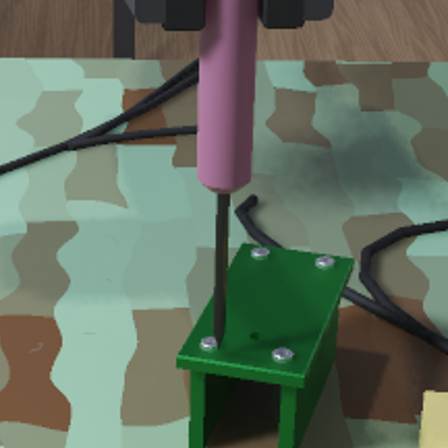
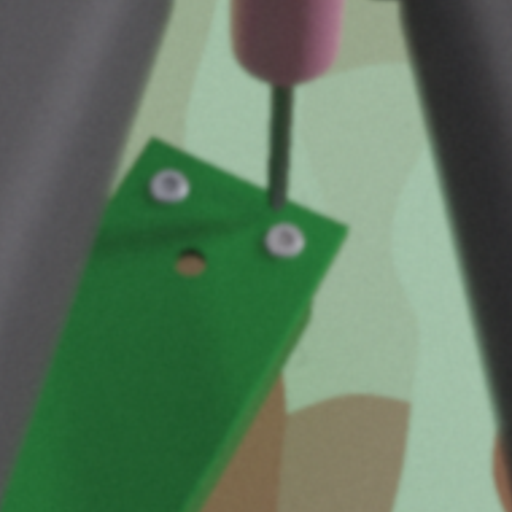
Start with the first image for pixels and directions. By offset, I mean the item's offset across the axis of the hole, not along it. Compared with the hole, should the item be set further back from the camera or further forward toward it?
Further back
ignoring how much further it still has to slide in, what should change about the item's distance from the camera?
make it farther
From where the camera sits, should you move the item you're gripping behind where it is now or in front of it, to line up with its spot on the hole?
Behind
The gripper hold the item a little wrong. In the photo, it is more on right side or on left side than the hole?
Left side
